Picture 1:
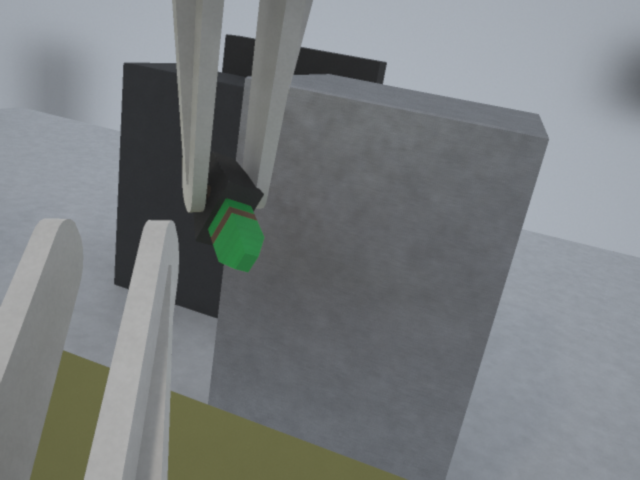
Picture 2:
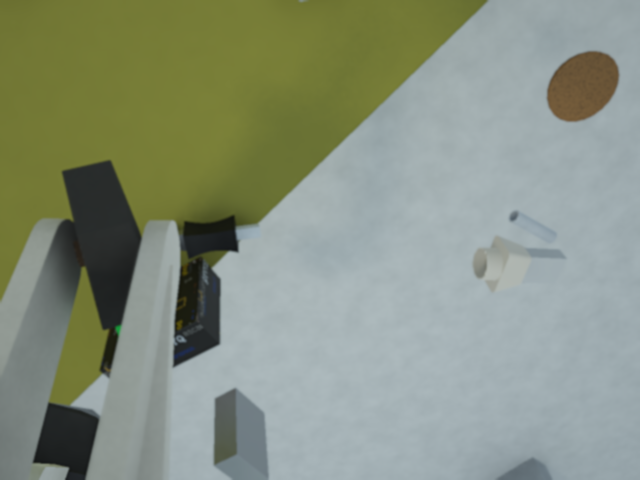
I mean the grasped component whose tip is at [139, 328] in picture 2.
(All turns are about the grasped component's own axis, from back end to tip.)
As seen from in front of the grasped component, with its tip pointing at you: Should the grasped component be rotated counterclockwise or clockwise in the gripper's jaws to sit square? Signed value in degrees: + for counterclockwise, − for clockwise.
+22
